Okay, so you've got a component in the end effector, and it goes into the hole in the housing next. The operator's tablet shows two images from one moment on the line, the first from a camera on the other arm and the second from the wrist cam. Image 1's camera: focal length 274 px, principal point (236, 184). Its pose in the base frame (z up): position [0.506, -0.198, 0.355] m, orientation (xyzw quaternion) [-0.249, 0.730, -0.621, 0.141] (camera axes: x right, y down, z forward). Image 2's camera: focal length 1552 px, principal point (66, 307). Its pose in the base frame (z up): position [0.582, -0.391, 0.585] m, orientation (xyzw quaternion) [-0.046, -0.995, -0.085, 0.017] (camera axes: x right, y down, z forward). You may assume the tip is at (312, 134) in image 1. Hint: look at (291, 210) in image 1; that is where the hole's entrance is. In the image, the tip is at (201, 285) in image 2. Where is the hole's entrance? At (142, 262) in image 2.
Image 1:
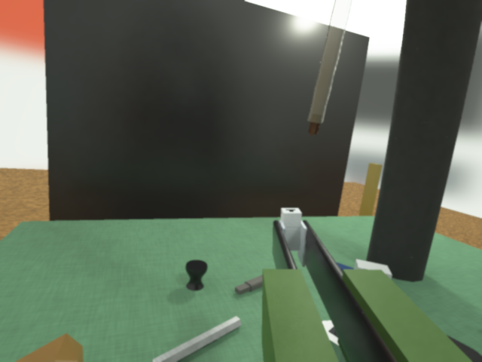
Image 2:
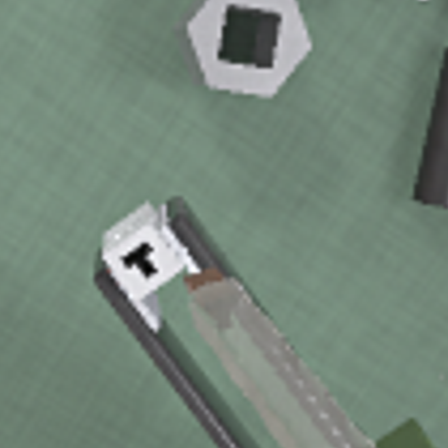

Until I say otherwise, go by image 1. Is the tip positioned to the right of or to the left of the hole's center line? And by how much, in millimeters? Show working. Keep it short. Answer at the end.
Tip at (312, 134), hole at (291, 210)
Gap along the axis ≈ 44.7 mm
Pushed straight in, it lands at (308, 210)
Its miss has a component of 17.8 px right
Scale that way ≈ 1.73 px/mm
Offset = 17.8 / 1.73 = 10.3 mm
Final answer: right, 10.3 mm

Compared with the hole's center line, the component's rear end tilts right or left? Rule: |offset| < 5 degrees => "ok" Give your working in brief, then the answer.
Tip at (312, 134)
50 mm back along its center line: (336, 32)
If it were straight, that would be at (316, 37)
The difference has a component of 17.6 px right
At about 2.1 px/mm, that's 17.6 / 2.1 = 8.4 mm
Its rear end leans asin(8.4 / 50) = 10° that way, so its tip points left
Final answer: right

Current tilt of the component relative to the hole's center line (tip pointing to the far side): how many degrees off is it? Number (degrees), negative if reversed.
+16
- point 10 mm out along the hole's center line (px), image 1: (291, 194)
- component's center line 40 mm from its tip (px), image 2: (297, 408)
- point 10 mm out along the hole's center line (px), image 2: (142, 274)
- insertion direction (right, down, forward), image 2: [0.05, -0.23, 0.97]
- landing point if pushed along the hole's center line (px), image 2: (192, 230)
